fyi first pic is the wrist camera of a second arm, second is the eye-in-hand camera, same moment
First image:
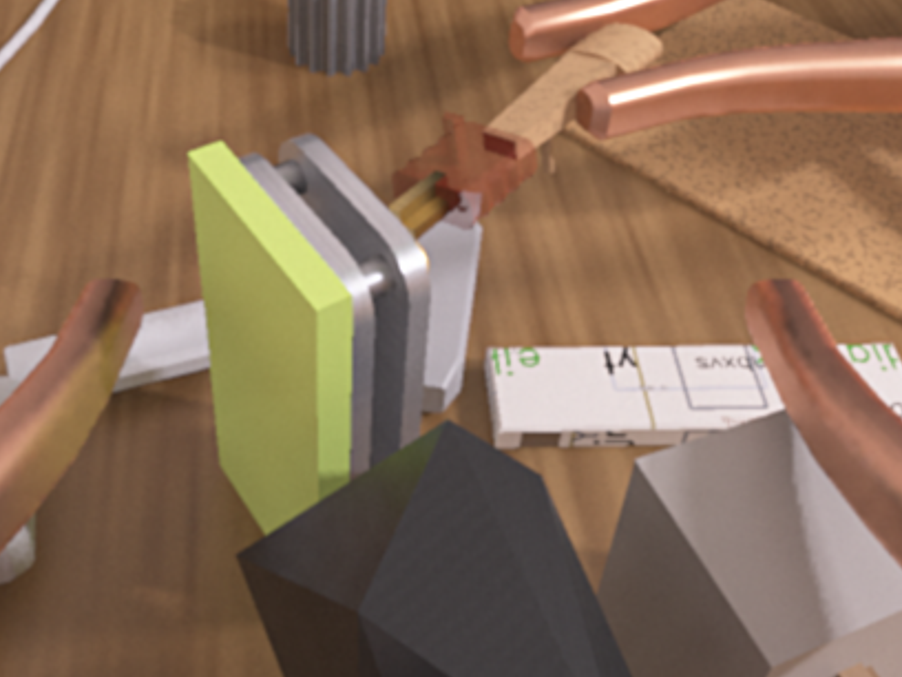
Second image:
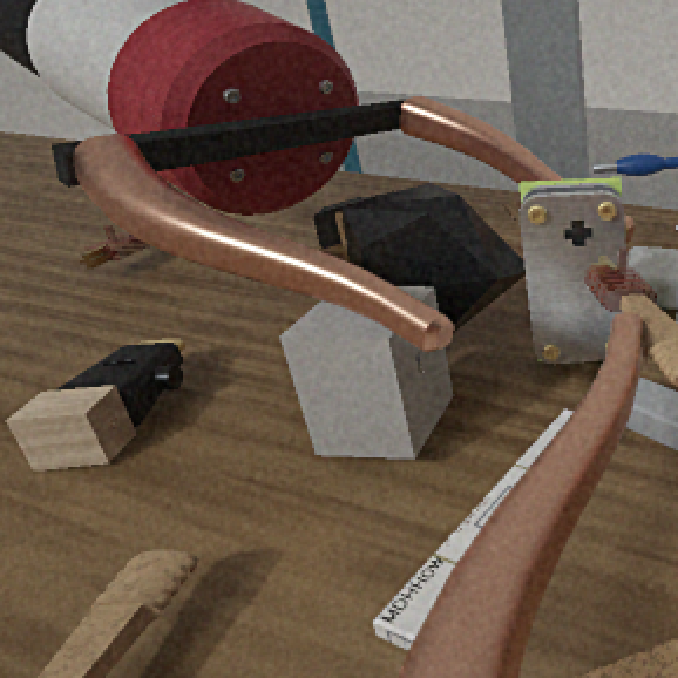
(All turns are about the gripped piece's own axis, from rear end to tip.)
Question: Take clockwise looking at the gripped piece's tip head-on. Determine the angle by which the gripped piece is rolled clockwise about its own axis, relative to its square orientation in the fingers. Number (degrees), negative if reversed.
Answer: -12

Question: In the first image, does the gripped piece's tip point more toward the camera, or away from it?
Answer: toward
